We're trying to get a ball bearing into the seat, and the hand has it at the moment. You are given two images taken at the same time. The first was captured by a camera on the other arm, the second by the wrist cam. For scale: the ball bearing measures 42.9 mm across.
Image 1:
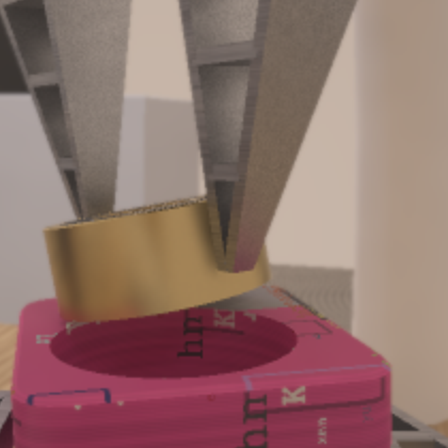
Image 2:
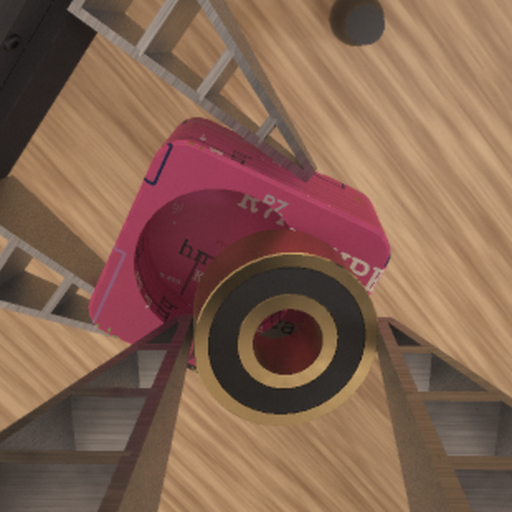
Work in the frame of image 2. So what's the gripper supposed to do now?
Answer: Swing the ball bearing's rear end 8° left and 6° to the far side, pivoting on its leading end. Move the ball bearing 16.3 mm left and 7.4 mm to the near side. Then guide it straight in.
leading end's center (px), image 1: x=165, y=294
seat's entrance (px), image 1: x=173, y=337
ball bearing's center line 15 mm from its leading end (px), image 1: x=151, y=220
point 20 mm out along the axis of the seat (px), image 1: x=169, y=226
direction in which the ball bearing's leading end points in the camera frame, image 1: [0.19, 0.98, 0.07]
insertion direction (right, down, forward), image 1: [0.03, 0.99, 0.15]
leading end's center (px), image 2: x=277, y=309
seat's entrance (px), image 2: x=217, y=268
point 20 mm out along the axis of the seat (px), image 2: x=208, y=308
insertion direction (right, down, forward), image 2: [0.02, -0.28, 0.96]
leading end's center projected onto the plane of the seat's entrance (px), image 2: x=277, y=301
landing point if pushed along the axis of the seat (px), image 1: x=166, y=312

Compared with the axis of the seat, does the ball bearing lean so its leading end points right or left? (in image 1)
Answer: right

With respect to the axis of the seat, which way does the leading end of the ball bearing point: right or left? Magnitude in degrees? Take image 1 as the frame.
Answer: right, 9°
